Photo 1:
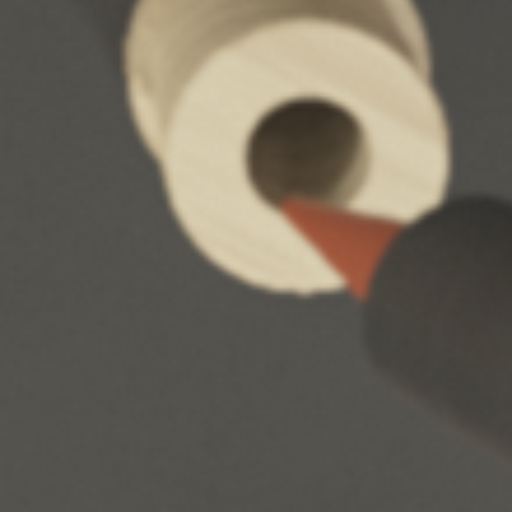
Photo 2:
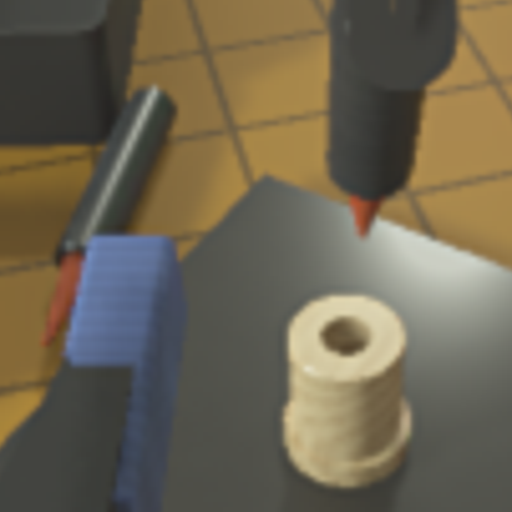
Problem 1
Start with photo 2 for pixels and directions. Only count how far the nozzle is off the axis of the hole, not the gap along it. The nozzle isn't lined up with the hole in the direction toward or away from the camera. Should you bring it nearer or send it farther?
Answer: Nearer
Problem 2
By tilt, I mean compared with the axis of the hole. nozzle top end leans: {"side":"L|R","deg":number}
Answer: {"side":"R","deg":2}
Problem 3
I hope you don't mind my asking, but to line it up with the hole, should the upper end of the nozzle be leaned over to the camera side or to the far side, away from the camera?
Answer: Far side
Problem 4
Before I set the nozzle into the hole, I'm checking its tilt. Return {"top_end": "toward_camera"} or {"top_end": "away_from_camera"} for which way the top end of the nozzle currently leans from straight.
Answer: {"top_end": "toward_camera"}
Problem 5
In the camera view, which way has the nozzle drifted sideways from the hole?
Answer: To the right
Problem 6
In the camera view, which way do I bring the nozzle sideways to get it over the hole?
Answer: To the left
